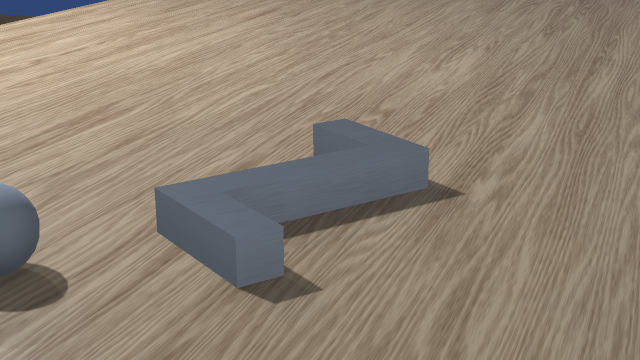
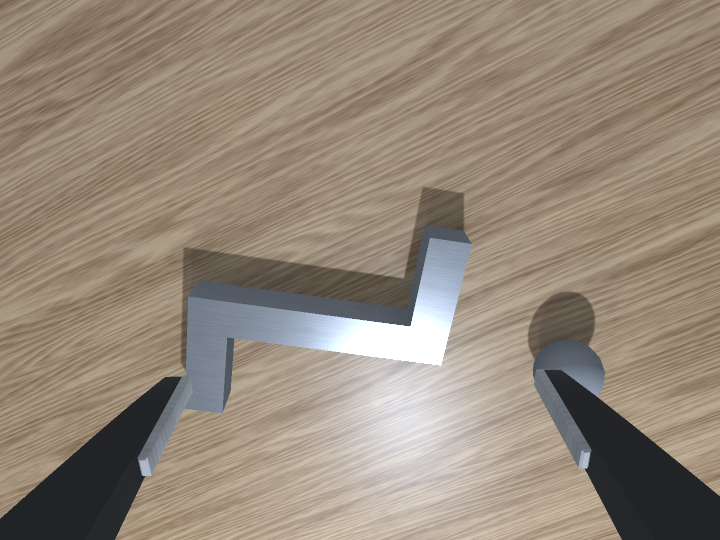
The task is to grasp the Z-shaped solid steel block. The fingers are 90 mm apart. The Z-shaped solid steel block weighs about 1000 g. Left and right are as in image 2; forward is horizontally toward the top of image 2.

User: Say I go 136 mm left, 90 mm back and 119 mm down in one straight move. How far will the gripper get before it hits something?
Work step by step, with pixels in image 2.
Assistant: Path of the gripper's tip: (363, 379) to (110, 392)
Height above the table: 166 mm to 47 mm
Nothing is in the way.
Answer: All the way
